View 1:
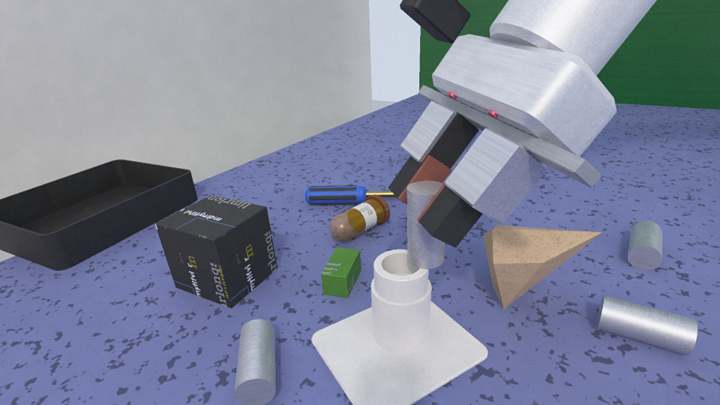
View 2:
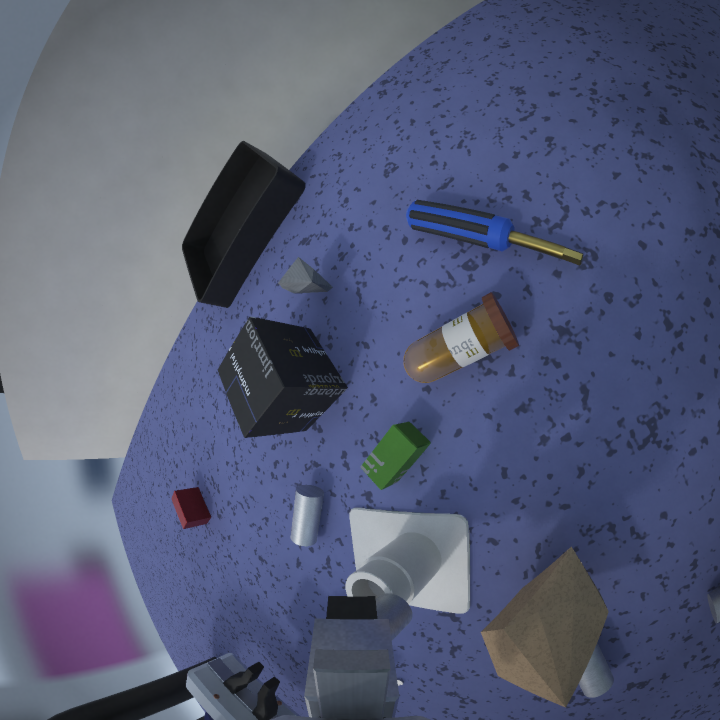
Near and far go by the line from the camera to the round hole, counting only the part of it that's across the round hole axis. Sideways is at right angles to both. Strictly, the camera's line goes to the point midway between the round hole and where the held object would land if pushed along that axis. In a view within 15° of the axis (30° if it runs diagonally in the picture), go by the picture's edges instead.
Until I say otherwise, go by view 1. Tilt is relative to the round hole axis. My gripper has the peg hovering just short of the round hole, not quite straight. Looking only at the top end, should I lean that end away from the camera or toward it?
Toward the camera.
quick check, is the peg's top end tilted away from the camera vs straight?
yes
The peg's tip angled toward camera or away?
toward
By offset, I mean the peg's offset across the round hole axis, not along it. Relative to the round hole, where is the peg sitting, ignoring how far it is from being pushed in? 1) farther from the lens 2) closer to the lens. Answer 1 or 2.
1
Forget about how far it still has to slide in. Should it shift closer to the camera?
Yes
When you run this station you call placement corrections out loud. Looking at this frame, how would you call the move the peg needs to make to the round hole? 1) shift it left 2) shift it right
1
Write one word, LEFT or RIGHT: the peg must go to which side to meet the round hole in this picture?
LEFT
